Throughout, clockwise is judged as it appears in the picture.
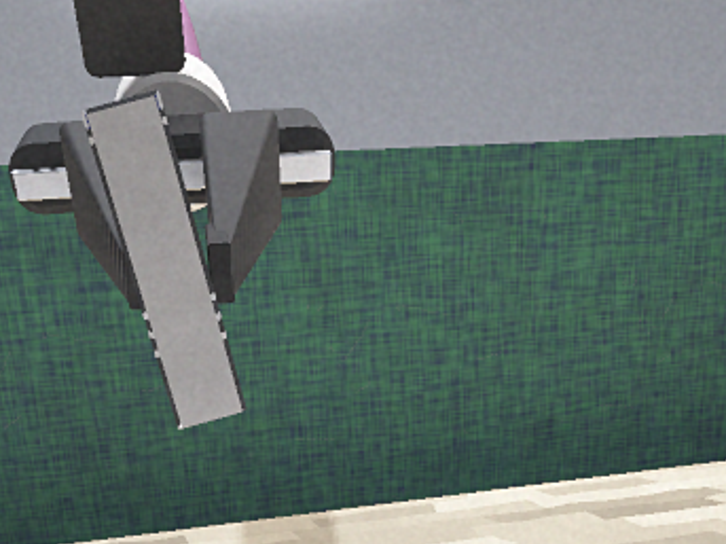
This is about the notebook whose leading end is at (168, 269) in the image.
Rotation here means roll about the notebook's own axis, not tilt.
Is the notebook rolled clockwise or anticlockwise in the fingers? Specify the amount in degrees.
10.6° anticlockwise
